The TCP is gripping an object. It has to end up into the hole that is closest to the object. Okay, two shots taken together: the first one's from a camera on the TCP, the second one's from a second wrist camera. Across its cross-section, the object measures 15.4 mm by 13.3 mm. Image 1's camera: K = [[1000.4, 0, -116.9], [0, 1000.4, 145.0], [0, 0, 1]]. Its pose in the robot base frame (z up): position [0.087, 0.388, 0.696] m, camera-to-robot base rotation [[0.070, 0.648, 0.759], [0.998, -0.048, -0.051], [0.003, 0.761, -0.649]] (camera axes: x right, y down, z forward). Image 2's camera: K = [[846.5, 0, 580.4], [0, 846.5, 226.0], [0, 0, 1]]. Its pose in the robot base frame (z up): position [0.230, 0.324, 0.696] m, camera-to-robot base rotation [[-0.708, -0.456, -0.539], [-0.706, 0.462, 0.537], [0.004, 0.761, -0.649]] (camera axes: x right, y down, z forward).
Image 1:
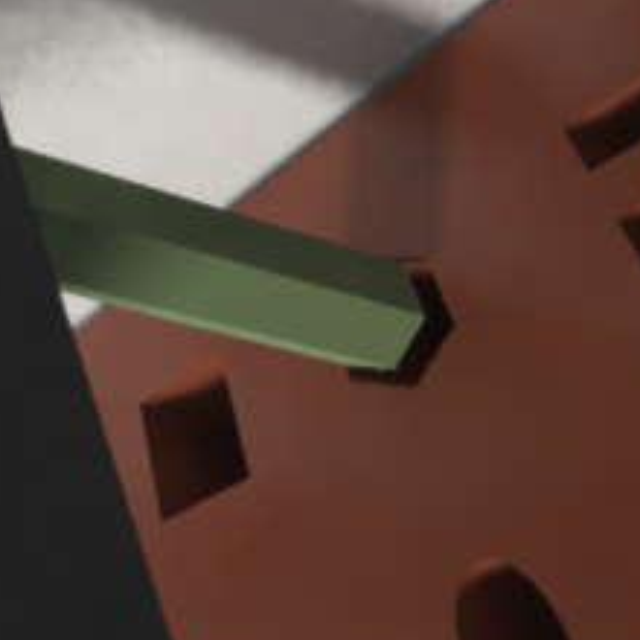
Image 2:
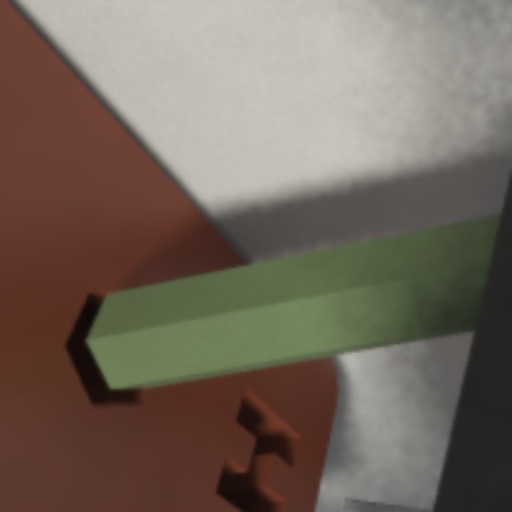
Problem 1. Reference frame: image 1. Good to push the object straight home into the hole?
Yes. It's lined up and straight, so guide it straight in.
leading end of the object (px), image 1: [374, 314]
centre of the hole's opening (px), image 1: [389, 320]
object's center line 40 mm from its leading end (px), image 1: [114, 242]
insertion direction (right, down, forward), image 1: [0.90, 0.29, 0.34]
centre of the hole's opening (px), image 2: [117, 347]
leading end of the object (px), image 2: [129, 341]
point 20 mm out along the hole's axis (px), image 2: [240, 328]
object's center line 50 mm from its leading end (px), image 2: [449, 281]
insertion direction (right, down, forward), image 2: [-0.97, 0.17, 0.19]
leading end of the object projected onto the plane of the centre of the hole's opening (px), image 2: [117, 343]
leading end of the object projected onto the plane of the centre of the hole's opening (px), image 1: [385, 318]
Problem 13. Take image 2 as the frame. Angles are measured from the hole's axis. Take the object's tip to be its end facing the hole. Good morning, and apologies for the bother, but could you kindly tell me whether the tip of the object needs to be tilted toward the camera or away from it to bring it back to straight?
Toward
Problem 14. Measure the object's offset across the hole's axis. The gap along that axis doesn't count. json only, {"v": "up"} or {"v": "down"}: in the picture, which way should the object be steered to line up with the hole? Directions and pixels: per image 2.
{"v": "down"}
